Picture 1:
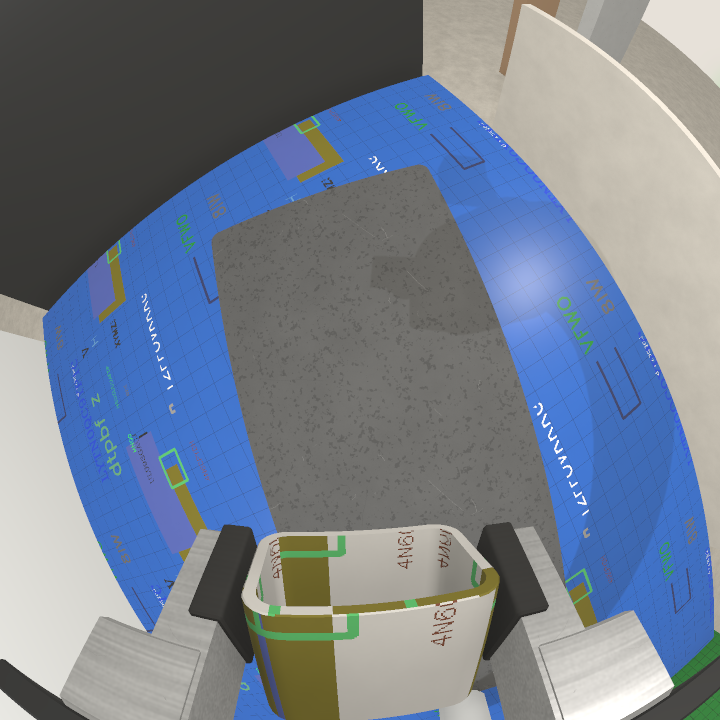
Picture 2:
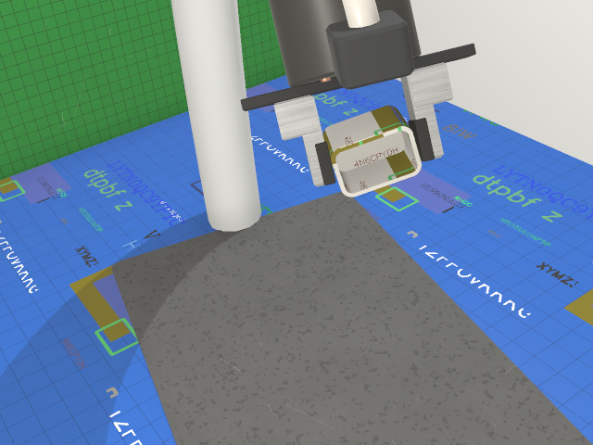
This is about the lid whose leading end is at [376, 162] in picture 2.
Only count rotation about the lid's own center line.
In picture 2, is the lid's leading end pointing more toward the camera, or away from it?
Toward

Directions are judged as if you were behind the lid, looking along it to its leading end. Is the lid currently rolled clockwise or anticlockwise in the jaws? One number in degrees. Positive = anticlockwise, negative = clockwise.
-6
